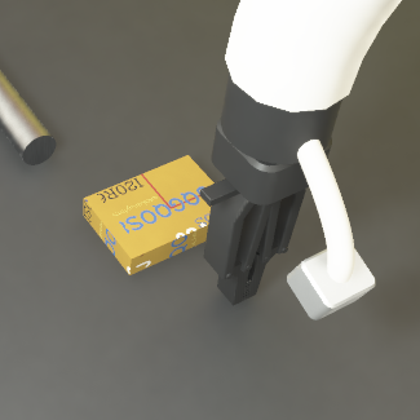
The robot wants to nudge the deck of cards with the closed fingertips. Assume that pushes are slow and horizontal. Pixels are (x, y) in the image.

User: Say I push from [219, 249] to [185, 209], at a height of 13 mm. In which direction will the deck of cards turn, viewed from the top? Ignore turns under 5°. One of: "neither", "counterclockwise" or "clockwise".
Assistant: counterclockwise
